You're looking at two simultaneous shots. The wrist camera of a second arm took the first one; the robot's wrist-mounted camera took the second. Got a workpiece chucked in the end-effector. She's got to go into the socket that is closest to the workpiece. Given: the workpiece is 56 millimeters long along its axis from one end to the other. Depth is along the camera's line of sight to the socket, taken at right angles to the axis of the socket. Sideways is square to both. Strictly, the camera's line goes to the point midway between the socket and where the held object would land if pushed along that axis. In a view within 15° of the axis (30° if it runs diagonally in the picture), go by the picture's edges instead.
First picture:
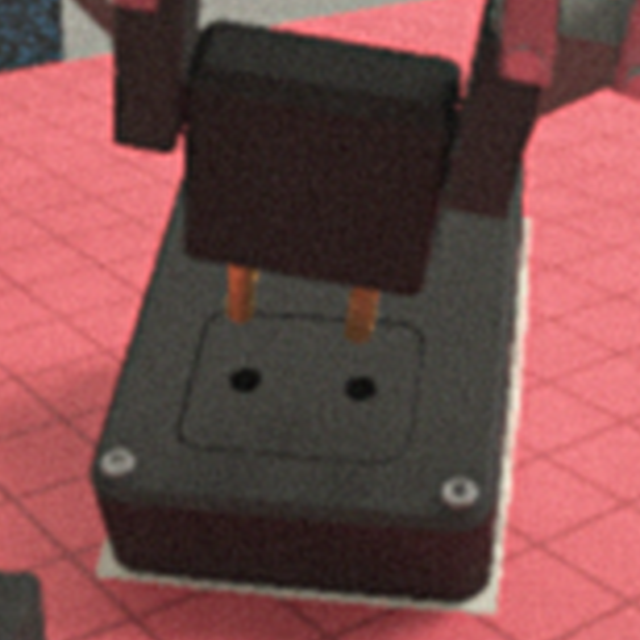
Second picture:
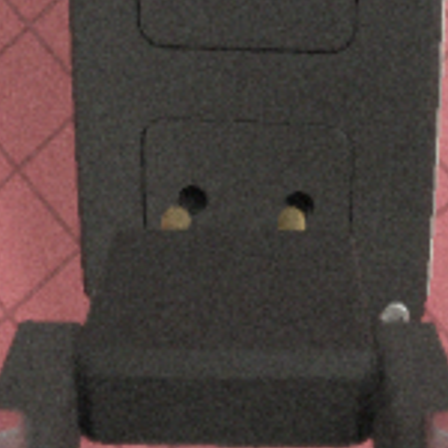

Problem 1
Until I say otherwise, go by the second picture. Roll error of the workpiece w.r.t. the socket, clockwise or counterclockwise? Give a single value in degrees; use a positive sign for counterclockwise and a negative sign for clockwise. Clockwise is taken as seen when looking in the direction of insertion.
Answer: 0

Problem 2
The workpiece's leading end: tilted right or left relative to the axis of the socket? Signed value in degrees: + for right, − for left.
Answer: -9

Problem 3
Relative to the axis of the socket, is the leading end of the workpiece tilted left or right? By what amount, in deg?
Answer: Left, 9°

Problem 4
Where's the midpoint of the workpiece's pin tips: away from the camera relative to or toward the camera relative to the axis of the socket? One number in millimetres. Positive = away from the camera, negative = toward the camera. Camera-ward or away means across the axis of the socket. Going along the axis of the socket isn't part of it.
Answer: -2

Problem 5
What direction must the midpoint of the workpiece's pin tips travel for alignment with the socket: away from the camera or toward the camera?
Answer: Away

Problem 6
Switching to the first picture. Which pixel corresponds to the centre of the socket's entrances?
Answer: (302, 384)

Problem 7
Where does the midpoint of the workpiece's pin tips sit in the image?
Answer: (298, 325)

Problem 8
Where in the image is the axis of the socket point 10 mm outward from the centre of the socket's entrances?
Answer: (297, 343)

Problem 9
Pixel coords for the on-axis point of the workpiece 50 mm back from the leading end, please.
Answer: (324, 92)

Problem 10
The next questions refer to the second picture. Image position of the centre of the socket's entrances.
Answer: (245, 203)

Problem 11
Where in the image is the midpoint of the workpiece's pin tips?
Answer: (233, 218)

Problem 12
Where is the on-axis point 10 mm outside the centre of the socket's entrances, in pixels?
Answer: (235, 224)

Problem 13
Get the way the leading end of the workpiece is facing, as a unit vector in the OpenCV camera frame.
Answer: [0.04, -0.30, 0.95]

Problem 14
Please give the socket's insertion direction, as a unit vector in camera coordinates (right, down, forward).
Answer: [0.20, -0.26, 0.95]

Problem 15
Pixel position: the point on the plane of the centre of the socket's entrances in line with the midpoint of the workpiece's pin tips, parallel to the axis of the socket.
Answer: (245, 193)

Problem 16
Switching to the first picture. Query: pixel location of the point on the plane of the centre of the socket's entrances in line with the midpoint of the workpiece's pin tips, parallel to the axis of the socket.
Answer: (304, 375)

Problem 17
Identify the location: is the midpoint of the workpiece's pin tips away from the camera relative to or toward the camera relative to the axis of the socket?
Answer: Away
